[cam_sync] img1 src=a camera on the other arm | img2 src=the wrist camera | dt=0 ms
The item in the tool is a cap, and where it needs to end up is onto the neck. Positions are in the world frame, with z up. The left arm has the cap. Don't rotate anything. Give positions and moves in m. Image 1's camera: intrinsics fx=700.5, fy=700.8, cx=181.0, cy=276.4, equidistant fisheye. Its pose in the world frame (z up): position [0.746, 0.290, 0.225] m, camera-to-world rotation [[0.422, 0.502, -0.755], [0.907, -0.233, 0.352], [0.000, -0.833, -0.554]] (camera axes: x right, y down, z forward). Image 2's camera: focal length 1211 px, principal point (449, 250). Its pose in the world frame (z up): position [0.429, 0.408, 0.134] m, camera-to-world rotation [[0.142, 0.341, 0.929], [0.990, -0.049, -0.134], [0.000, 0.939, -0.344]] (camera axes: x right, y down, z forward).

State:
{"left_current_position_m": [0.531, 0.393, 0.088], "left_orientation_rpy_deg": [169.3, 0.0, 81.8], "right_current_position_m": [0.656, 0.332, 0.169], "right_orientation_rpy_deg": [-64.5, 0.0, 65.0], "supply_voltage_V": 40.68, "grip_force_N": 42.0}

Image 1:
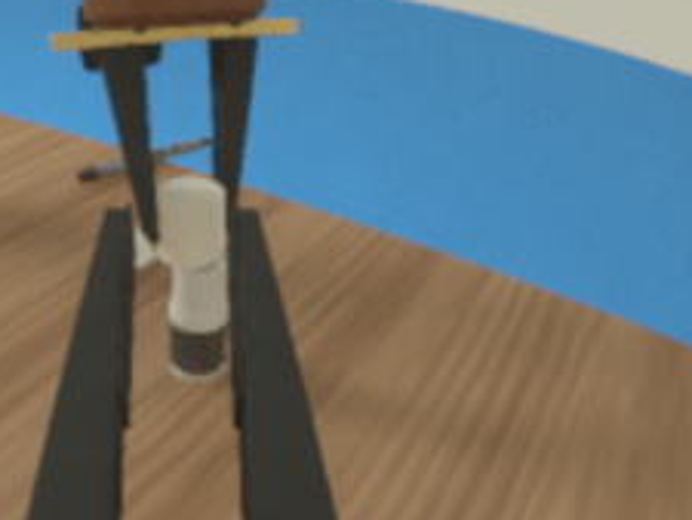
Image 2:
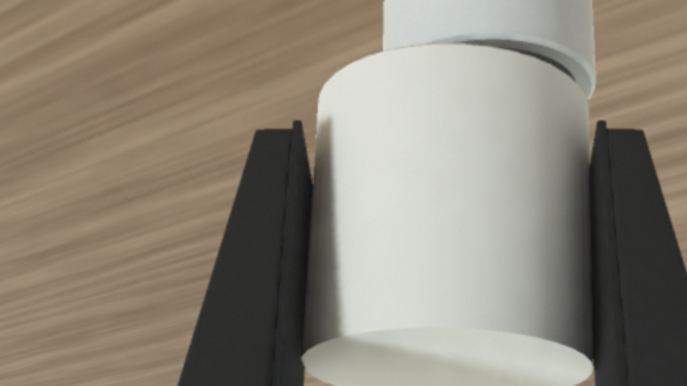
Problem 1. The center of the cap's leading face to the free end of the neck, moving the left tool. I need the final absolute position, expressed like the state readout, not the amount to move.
[0.532, 0.396, 0.086]
